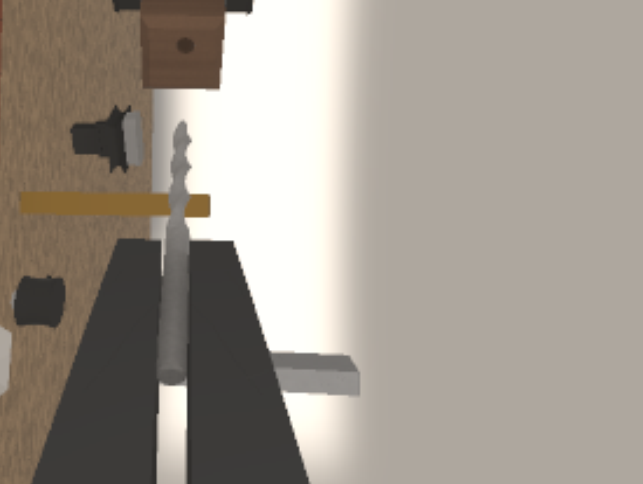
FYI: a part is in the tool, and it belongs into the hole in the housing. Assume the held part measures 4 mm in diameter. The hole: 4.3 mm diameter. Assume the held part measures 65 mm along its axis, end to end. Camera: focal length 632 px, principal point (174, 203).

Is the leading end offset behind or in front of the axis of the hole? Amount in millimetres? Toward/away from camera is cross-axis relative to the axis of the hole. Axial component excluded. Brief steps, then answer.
Leading end at (182, 128), hole at (185, 45)
Gap along the axis ≈ 24.3 mm
Pushed straight in, it lands at (183, 59)
Its miss has a component of 13.9 px away from the viewer
Scale that way ≈ 3.58 px/mm
Offset = 13.9 / 3.58 = 3.9 mm
Answer: Behind, 3.9 mm
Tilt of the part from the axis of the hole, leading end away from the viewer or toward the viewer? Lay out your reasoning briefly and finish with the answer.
If it were straight, the part would be seen about 42° from end-on
It's seen about 29° from end-on
Its back end leans 42 - 29 = 13° toward the viewer, so its leading end points away from the viewer
Answer: Away
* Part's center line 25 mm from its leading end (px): (179, 196)
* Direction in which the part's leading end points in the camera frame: [0.03, -0.58, 0.81]
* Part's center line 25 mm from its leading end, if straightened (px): (182, 219)
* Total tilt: 13°
